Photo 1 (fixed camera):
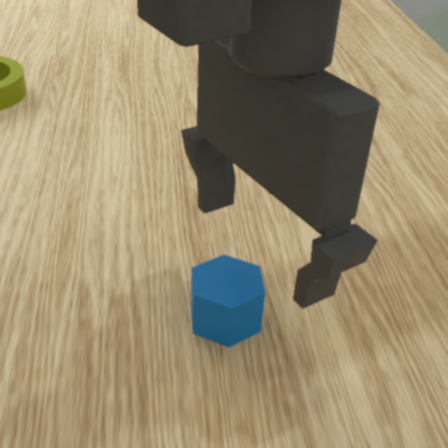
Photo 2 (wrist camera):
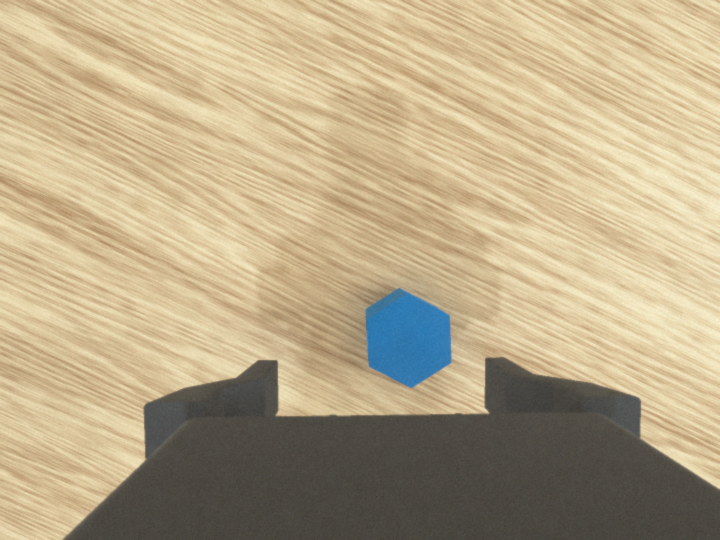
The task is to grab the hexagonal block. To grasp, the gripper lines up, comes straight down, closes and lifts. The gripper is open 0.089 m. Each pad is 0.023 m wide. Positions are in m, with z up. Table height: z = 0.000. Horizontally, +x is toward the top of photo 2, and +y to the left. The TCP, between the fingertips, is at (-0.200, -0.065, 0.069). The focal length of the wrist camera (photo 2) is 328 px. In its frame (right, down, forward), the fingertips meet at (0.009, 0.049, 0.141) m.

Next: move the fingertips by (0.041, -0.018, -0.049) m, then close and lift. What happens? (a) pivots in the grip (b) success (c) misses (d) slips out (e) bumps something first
d

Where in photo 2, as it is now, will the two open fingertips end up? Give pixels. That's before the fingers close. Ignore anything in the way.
(330, 282) and (484, 281)

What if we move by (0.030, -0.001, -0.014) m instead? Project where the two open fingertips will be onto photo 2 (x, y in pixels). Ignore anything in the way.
(286, 310) and (475, 308)

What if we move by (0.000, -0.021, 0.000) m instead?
(326, 385) and (532, 383)
